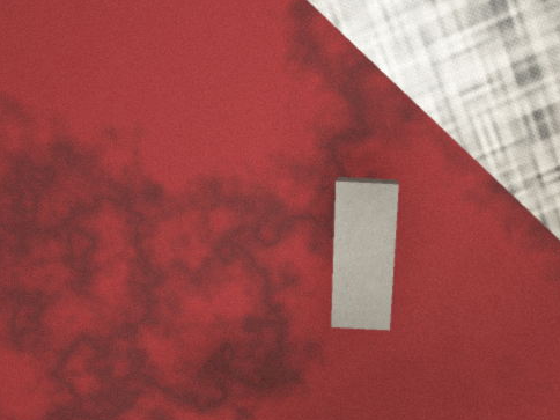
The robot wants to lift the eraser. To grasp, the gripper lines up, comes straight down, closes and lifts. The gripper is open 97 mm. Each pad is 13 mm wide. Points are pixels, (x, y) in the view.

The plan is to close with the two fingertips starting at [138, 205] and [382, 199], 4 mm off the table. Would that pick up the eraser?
No
